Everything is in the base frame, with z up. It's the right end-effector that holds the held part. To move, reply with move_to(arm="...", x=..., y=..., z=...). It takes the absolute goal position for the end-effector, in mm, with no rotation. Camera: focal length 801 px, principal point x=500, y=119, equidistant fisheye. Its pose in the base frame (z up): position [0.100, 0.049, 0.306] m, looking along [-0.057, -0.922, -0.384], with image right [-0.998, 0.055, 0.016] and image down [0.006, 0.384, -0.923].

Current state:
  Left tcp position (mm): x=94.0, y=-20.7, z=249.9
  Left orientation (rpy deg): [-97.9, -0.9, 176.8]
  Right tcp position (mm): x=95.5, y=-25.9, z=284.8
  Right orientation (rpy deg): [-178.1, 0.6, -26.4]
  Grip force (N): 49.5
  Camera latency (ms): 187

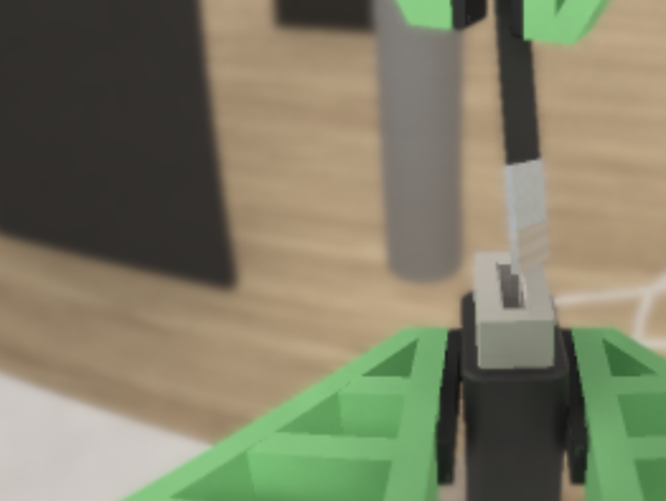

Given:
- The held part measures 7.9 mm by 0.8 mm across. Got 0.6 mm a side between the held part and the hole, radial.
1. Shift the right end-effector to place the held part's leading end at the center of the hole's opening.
move_to(arm="right", x=97.5, y=-24.5, z=283.8)

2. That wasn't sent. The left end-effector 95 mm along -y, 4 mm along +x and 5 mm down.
move_to(arm="left", x=98.0, y=-115.7, z=244.9)
